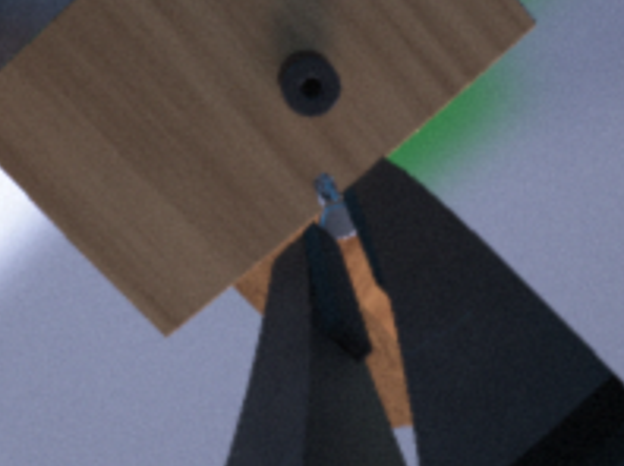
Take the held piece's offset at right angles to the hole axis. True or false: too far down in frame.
True
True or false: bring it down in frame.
False
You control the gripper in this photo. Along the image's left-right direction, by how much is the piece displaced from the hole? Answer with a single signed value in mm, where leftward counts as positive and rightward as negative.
+3.8 mm
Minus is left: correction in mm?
3.8 mm
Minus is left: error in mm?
-3.8 mm
